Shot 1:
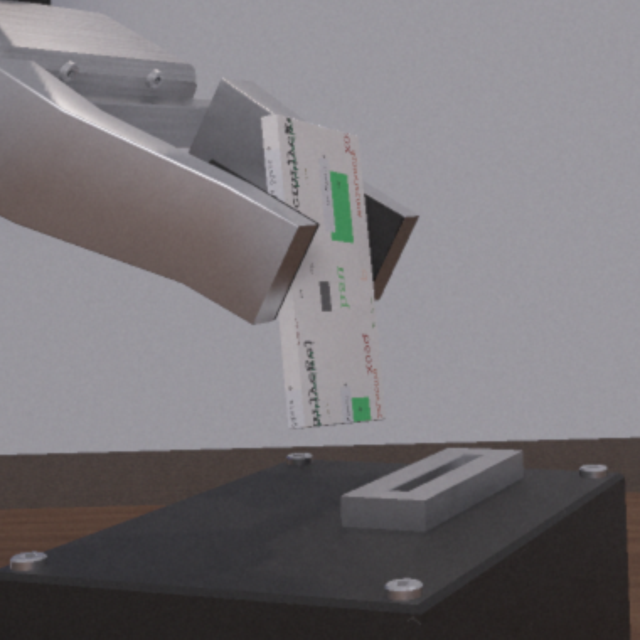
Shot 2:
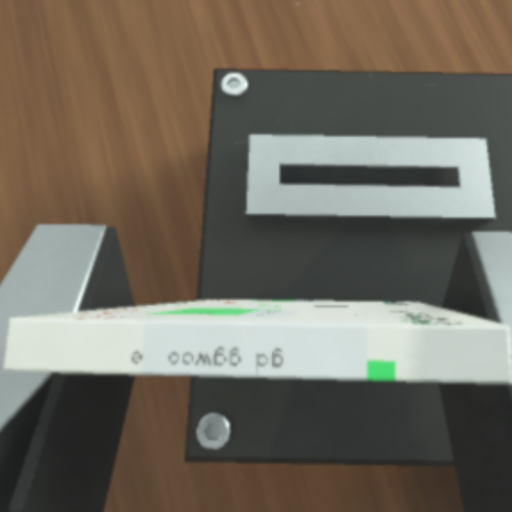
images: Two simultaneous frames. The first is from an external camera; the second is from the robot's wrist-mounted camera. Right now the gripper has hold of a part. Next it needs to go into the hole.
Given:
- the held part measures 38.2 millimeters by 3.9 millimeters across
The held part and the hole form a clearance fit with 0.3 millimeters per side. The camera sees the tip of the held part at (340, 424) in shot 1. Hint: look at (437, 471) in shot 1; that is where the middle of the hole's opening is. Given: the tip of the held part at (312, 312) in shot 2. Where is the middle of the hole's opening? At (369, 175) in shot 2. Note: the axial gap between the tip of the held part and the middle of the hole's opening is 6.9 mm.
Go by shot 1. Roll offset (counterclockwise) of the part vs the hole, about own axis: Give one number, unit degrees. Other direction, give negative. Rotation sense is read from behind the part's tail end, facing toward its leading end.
0
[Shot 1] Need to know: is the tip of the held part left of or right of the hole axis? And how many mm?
left, 21 mm
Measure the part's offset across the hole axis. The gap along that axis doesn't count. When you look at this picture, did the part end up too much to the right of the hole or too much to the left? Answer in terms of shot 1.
left
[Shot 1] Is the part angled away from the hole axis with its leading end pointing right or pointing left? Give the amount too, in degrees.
right, 4°
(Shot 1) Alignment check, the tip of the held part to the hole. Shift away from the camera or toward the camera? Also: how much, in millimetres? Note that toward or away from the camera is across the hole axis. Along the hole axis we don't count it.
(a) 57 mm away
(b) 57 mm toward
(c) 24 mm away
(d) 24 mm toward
d
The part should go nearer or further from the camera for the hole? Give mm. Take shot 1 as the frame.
Nearer, 24 mm.
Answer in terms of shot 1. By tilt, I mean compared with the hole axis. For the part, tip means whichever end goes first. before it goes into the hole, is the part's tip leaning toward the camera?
yes
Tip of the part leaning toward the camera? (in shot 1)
Yes
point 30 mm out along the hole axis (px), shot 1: (433, 325)
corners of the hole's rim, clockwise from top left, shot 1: (387, 490), (464, 454), (483, 454), (407, 491)
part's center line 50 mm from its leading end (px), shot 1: (319, 201)
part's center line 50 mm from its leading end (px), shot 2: (277, 332)
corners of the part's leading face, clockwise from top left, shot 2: (212, 299), (417, 302), (418, 324), (211, 321)
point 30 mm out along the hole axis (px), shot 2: (392, 118)
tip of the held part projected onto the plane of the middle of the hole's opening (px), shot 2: (311, 315)
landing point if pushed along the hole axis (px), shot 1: (340, 455)
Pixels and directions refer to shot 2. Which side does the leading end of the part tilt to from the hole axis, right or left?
right
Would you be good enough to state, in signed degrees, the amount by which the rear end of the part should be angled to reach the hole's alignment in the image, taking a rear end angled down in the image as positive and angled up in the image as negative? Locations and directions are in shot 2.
-8°
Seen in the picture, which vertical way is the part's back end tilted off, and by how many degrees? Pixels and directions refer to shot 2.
Down, 8°
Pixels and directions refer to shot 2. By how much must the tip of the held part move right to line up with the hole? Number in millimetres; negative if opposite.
13
